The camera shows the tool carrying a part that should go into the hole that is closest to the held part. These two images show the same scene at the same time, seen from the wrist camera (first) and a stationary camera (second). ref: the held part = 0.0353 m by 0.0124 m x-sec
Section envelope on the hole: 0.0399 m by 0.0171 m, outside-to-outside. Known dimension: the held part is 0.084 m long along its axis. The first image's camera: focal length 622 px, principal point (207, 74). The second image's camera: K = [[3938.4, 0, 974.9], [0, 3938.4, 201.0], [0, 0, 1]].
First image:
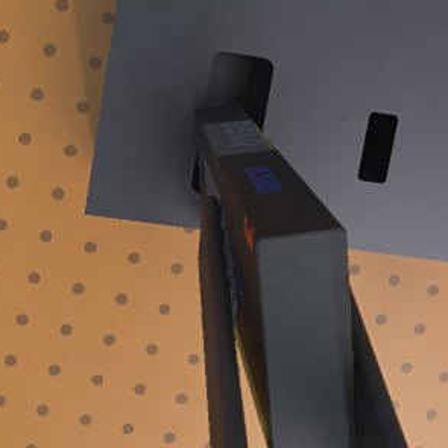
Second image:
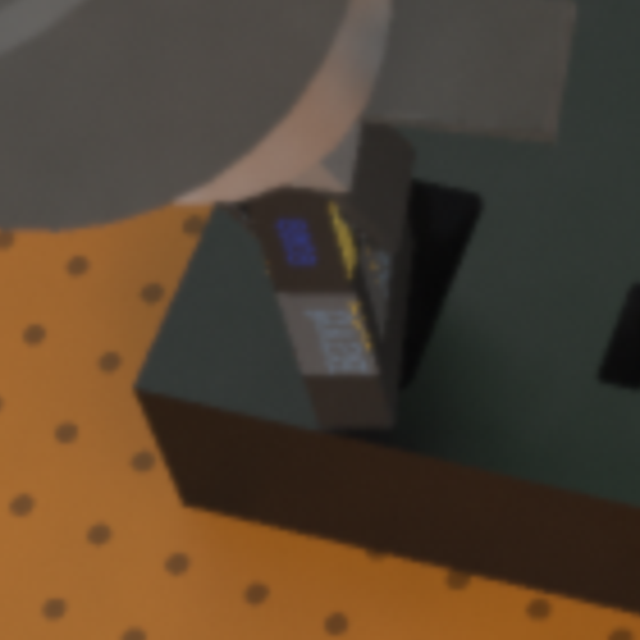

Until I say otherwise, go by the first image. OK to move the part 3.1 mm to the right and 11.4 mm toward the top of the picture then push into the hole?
Not yet. Swing the part's tail end 2° toward the top of the picture, pivoting on its leading end. Twist it 14° clockwise, as seen from its tail end. Then make that move, and guide it straight in.
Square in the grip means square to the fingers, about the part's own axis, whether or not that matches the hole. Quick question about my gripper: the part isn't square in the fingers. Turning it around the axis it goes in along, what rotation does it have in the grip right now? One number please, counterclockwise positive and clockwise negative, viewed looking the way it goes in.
8°
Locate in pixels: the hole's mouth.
(232, 126)
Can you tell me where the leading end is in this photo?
(221, 169)
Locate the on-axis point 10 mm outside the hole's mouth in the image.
(237, 133)
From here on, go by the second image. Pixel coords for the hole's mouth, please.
(400, 282)
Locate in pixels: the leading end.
(366, 331)
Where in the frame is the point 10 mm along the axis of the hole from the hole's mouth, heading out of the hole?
(391, 250)
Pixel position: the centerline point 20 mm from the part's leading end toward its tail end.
(349, 272)
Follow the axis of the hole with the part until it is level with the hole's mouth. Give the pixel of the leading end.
(369, 339)
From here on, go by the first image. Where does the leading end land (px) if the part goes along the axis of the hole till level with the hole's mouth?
(220, 167)
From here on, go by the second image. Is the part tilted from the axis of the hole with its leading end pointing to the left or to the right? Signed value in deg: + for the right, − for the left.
-1
